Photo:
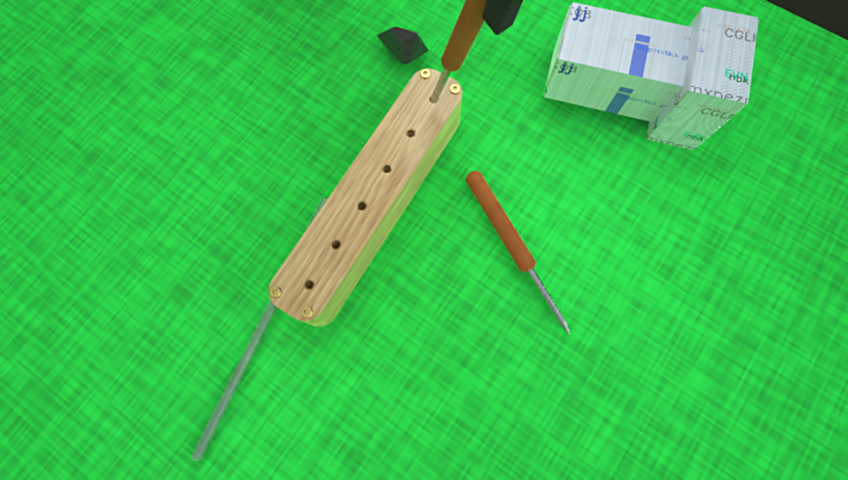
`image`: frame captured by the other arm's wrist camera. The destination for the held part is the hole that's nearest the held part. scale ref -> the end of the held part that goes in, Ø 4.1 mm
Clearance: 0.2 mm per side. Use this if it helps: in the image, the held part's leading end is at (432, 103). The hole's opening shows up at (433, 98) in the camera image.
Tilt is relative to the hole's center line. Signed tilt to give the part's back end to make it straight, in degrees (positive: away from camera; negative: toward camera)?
+5°
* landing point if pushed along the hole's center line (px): (432, 108)
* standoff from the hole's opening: 0.005 m
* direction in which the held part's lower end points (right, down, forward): [-0.19, 0.19, 0.96]

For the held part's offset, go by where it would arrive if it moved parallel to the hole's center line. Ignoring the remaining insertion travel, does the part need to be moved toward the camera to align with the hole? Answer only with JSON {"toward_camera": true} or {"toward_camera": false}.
{"toward_camera": false}

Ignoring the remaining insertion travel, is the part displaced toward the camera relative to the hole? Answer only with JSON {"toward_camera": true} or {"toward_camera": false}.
{"toward_camera": true}

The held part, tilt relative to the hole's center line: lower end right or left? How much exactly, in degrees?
13° left
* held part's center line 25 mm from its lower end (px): (443, 79)
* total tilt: 14°
